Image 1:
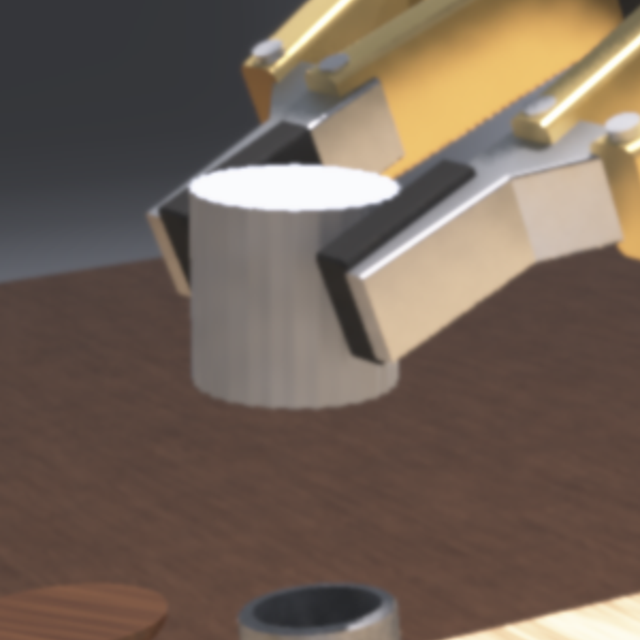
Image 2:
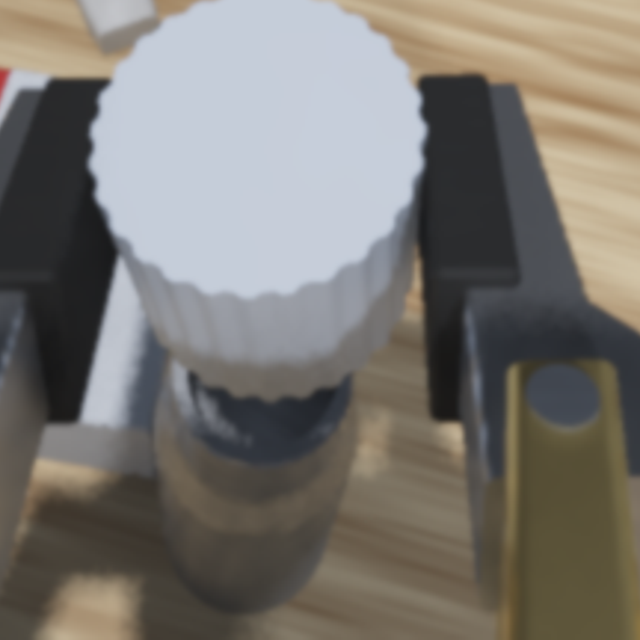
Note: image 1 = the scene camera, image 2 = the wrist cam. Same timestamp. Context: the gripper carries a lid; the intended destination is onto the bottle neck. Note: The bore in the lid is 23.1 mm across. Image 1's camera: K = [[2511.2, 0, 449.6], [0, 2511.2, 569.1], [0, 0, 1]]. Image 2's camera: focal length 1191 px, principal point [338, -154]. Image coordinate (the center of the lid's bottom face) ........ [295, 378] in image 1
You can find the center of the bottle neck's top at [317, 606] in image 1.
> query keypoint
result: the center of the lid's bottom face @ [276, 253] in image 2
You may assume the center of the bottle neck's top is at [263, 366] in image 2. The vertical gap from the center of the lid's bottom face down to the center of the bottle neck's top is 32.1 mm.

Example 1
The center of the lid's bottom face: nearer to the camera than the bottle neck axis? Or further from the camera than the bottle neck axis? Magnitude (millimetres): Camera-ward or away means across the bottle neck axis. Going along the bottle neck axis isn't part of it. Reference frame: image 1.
0 mm
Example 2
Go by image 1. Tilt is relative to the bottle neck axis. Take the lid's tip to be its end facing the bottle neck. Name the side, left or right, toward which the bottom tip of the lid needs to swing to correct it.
right
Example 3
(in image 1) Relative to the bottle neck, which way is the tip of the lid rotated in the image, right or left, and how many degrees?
Left, 5 degrees
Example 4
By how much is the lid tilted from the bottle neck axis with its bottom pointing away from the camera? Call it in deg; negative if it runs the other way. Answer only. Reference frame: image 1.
4
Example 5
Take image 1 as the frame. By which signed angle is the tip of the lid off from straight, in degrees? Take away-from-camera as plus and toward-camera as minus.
+4°
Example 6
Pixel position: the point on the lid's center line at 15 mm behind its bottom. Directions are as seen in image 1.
[294, 269]
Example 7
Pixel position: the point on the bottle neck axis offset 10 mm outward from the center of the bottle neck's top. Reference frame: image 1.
[311, 537]
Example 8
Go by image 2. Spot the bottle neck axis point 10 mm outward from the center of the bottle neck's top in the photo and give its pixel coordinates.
[266, 335]
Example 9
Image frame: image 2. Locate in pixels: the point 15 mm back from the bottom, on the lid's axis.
[266, 187]
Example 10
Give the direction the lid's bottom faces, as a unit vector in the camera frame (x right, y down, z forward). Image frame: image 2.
[0.02, 0.65, 0.76]
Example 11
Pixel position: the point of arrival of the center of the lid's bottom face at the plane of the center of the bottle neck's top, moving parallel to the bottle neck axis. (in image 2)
[264, 365]
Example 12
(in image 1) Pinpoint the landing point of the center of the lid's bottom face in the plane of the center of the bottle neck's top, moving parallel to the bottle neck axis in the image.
[315, 606]
